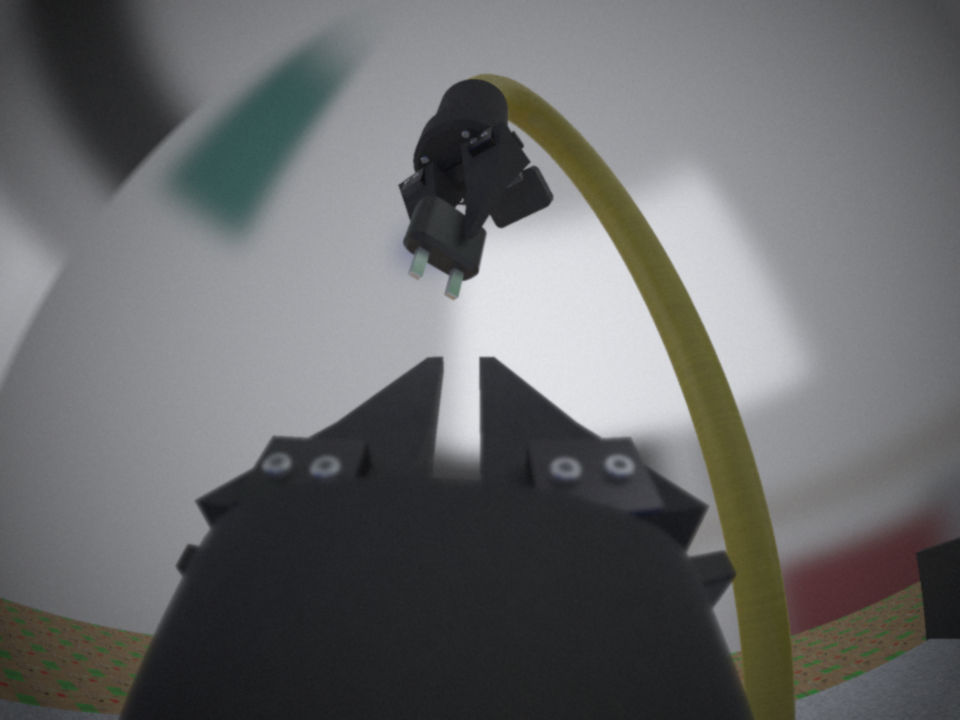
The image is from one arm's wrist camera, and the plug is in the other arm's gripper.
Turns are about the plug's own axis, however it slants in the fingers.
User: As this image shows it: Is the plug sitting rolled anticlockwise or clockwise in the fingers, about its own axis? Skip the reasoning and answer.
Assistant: anticlockwise
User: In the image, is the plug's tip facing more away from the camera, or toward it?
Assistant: toward
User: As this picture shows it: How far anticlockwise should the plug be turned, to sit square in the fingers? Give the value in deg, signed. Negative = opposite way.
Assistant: -16
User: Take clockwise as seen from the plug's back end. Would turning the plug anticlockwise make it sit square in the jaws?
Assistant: yes
